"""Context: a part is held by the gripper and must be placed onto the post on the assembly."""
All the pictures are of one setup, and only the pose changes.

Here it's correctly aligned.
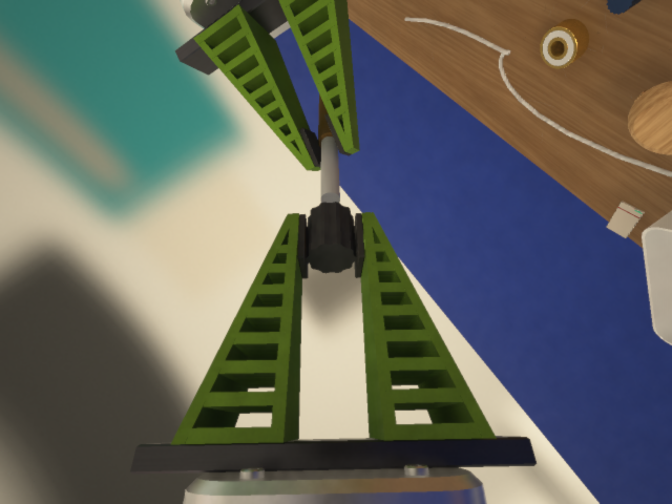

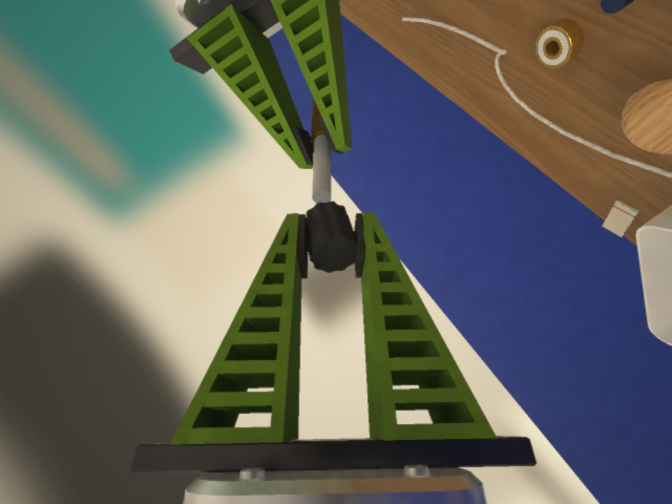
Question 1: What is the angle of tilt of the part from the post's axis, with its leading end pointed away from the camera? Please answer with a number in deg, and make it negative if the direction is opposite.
7
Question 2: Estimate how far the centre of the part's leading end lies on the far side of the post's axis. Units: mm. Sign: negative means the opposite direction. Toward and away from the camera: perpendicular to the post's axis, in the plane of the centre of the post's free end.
0.0
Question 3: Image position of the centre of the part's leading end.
(326, 219)

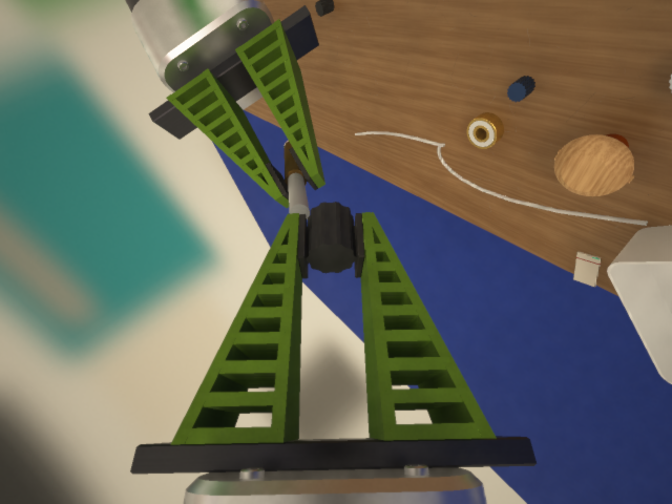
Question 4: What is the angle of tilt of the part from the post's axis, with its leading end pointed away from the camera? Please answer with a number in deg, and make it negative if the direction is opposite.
-19
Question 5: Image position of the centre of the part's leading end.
(330, 218)

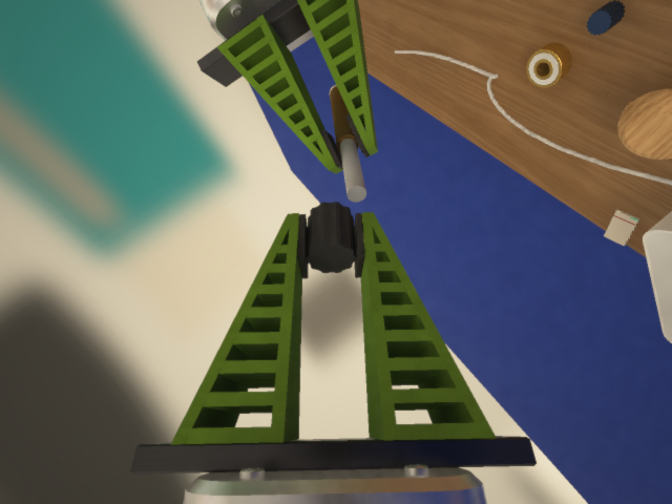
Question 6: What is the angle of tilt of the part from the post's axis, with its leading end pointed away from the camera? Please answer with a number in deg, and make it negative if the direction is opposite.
-5
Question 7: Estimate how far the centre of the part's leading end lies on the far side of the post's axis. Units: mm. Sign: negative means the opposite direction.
1.1
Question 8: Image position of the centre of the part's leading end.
(330, 218)

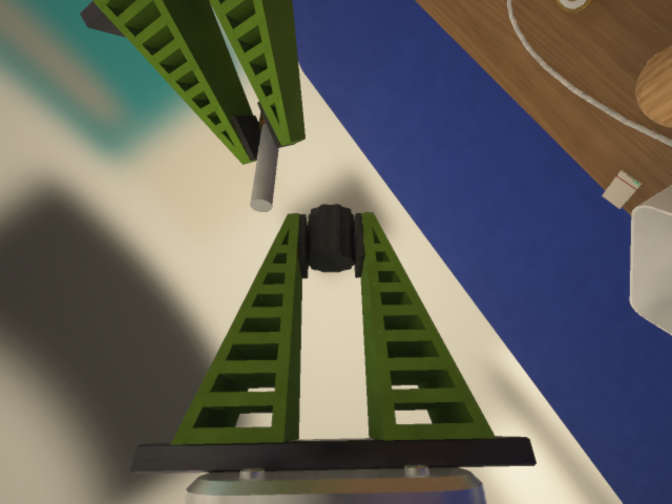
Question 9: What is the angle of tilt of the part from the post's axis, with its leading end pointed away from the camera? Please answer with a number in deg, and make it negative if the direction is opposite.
-3
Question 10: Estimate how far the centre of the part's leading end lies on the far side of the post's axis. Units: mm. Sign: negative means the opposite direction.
2.0
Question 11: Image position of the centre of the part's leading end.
(331, 216)

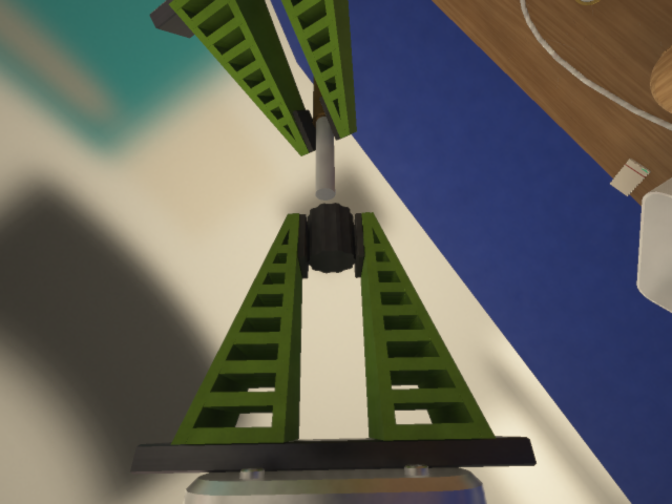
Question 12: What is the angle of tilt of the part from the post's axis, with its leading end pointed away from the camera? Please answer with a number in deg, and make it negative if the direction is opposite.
3
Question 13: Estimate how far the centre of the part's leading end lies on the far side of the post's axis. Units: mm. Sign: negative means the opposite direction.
0.1
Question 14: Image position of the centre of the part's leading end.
(330, 216)

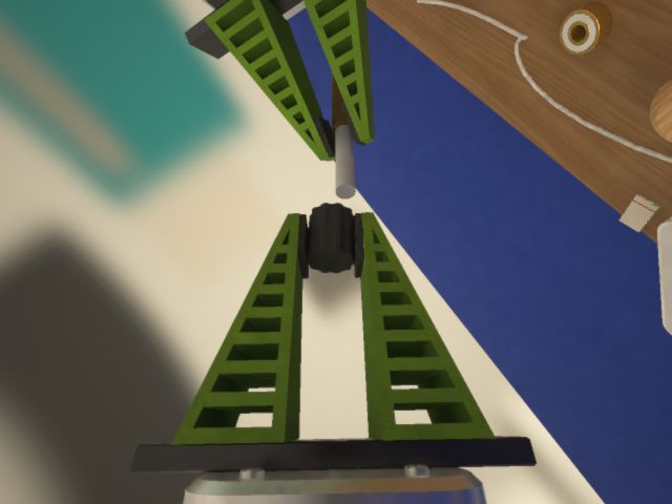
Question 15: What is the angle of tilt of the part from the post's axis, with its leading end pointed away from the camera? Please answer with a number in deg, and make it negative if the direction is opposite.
-4
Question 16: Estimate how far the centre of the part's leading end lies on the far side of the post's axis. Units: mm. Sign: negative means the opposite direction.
3.7
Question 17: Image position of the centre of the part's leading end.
(332, 217)

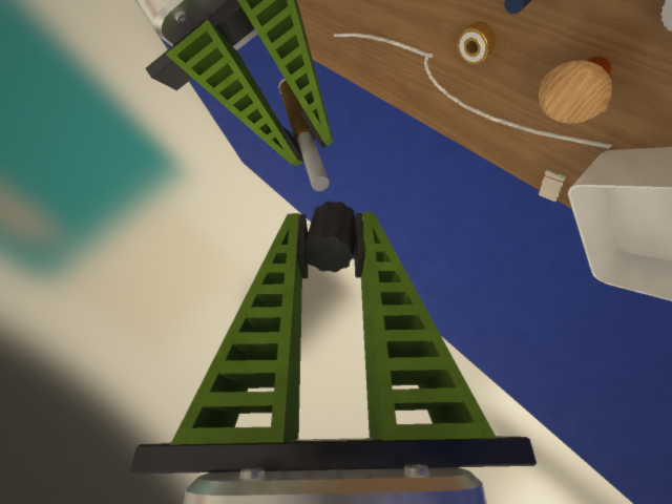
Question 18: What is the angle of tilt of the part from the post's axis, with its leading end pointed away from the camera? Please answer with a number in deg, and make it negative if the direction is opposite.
11
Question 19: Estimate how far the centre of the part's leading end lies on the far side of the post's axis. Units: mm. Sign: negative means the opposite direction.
-2.5
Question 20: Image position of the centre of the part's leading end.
(334, 219)
